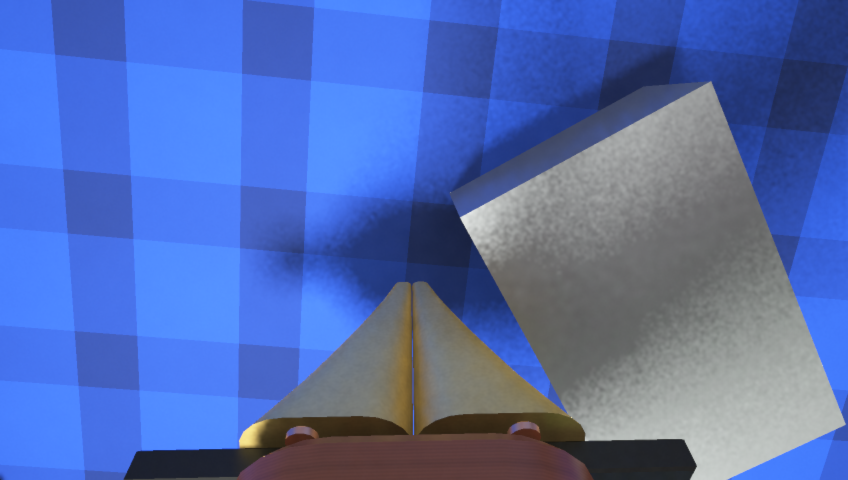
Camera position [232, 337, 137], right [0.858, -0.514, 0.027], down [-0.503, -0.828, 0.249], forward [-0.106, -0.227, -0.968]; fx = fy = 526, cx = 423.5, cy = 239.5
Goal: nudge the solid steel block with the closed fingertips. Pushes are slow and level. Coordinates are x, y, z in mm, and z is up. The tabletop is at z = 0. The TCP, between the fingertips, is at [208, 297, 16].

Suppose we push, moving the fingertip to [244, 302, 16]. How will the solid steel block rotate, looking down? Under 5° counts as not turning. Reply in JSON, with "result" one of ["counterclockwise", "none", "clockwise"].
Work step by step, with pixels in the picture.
The push goes from [411, 297] to [531, 207].
In the picture, it goes mostly right.
The center of mass is at [636, 302].
The push's line passes above the center of mass.
Pushing right, above the center of mass, turns it clockwise.
Answer: {"result": "clockwise"}
